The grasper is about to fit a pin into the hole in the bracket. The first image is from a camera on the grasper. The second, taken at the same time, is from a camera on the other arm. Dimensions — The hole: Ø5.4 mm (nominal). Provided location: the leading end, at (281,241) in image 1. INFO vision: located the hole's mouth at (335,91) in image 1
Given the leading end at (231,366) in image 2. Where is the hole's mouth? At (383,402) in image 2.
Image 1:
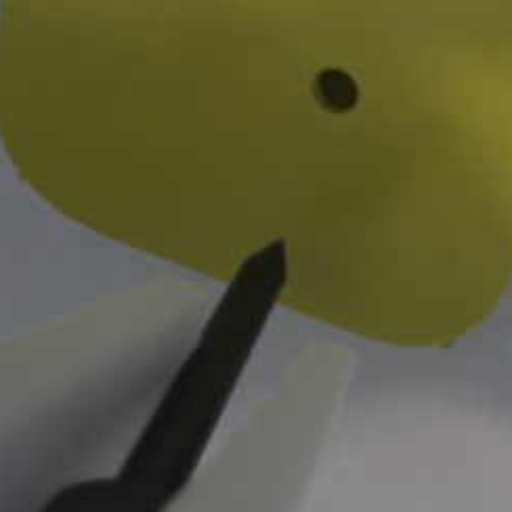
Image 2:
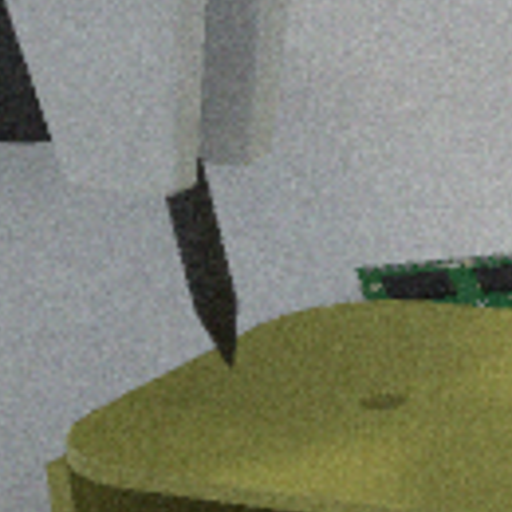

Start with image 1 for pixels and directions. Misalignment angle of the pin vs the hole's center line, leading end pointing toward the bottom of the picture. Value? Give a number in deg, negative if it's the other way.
-7
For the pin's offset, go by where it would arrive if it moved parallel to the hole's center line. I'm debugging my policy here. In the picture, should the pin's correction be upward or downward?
Upward
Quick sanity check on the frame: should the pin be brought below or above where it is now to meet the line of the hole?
Above
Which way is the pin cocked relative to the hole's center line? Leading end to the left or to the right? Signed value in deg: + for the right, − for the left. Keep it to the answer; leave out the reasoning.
-7
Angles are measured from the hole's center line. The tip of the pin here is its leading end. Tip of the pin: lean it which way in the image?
Right
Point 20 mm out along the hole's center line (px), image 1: (259,135)
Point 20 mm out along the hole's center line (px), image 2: (370,227)
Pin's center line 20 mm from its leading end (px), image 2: (190,204)
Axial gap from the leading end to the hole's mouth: 2.2 mm
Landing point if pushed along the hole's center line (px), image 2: (233,384)
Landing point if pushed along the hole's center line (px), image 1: (288,234)
